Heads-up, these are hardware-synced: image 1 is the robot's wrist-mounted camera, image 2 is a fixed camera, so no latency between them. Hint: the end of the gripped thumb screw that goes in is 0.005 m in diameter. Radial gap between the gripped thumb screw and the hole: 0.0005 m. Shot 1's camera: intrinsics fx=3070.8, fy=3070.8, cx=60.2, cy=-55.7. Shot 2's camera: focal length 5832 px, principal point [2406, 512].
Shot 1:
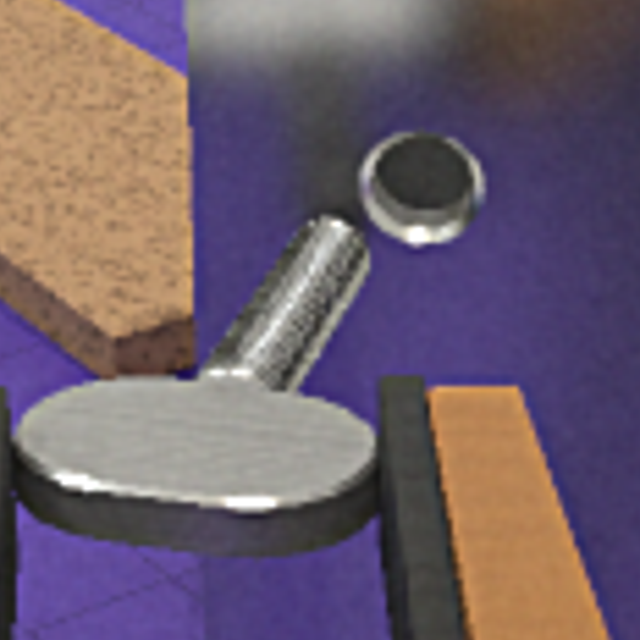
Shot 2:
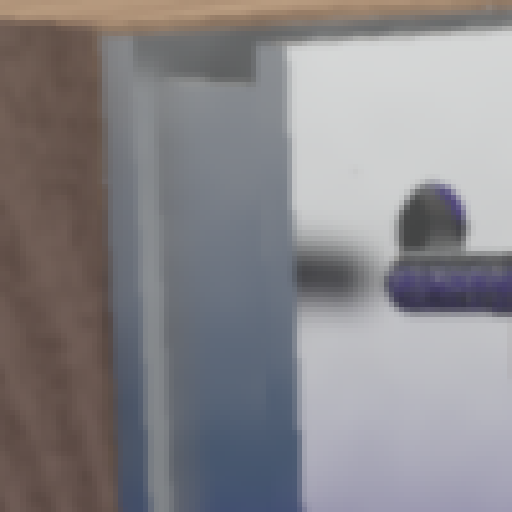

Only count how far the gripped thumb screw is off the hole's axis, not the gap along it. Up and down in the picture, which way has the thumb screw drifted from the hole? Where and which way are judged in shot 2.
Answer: Down

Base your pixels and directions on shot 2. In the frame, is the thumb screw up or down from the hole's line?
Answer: It's down from the line in the frame.

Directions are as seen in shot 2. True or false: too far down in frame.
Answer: True

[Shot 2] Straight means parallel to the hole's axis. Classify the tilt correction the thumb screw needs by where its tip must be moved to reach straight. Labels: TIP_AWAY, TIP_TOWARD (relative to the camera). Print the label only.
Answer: TIP_TOWARD

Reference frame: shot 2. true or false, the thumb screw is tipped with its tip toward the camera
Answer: false

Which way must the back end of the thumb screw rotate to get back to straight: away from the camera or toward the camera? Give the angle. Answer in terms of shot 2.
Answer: Away from the camera, 9°

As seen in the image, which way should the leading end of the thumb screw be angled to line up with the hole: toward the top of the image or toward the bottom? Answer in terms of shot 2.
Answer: top

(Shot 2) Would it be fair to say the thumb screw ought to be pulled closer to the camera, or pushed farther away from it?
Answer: pushed

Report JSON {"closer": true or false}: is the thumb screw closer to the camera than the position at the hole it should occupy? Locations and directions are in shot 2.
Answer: {"closer": true}

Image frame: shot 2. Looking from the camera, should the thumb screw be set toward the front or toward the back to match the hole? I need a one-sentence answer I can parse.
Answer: It should be set toward the back.
